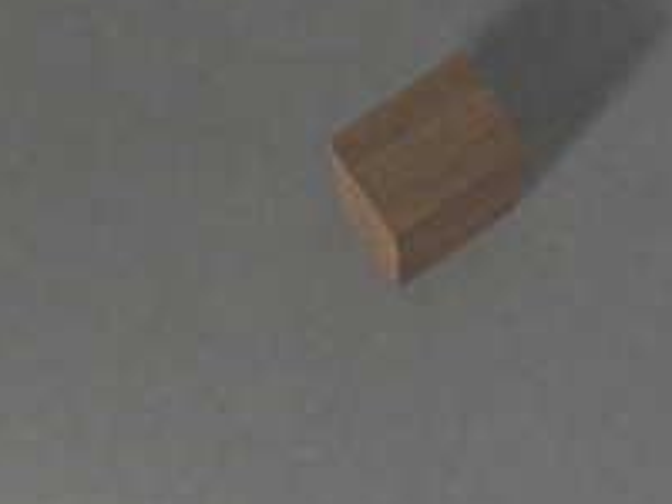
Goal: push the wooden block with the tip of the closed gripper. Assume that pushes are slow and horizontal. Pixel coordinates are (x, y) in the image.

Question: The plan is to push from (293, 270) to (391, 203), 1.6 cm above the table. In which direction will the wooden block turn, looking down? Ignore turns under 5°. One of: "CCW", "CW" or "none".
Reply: none
